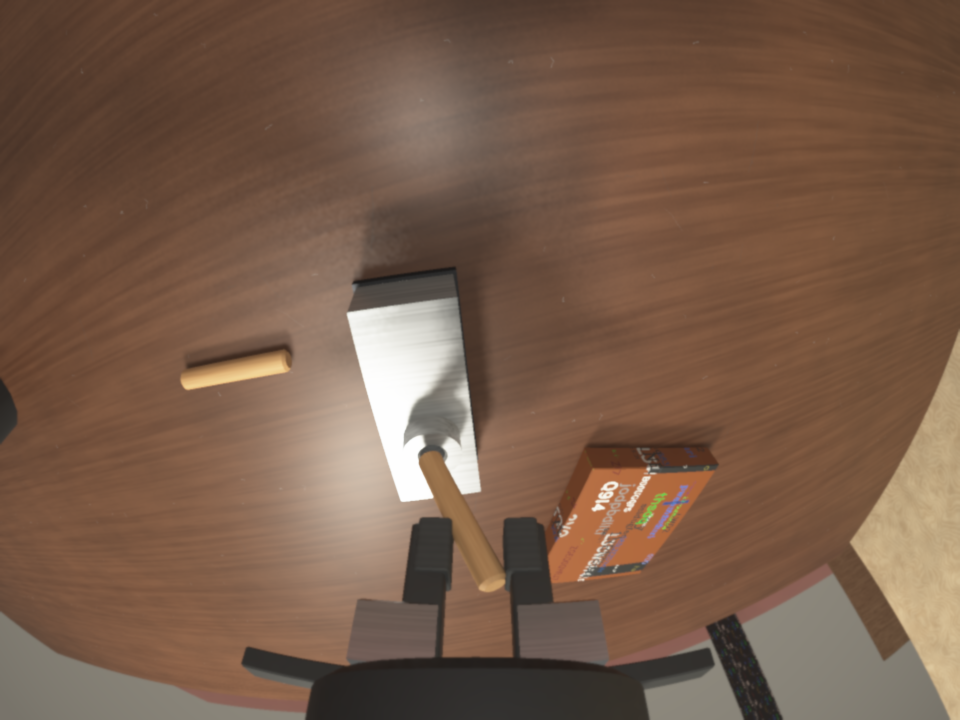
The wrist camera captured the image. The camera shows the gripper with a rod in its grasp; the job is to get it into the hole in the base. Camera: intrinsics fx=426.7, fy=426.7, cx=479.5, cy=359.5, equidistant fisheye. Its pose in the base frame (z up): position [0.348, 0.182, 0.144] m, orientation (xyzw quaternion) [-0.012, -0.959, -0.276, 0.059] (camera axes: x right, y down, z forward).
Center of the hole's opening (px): (432,456)
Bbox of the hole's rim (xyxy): [419, 446, 445, 464]
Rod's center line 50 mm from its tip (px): (490,576)
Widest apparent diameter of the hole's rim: 25 px
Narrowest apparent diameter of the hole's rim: 18 px
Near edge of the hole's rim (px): (432,446)
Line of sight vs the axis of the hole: 45 degrees
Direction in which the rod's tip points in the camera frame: [-0.42, -0.53, 0.74]
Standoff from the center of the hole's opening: 3 mm
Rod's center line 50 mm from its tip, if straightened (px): (435,585)
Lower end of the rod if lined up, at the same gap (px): (432,462)
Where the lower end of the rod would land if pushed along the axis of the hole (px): (428,451)
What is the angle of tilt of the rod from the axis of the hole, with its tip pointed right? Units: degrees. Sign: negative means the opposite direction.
-18
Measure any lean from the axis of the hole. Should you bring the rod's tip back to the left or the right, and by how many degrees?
The right, 18°
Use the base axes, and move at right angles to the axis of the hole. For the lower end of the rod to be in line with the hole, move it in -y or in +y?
+y
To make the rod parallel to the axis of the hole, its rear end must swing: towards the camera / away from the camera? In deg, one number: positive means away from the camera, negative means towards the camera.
-2
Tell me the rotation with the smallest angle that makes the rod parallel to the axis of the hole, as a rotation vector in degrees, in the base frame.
[3, 18, 0]
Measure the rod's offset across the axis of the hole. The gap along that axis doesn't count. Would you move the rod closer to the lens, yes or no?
No
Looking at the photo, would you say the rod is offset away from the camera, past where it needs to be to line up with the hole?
No
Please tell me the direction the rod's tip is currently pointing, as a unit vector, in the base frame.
[0.31, -0.05, -0.95]
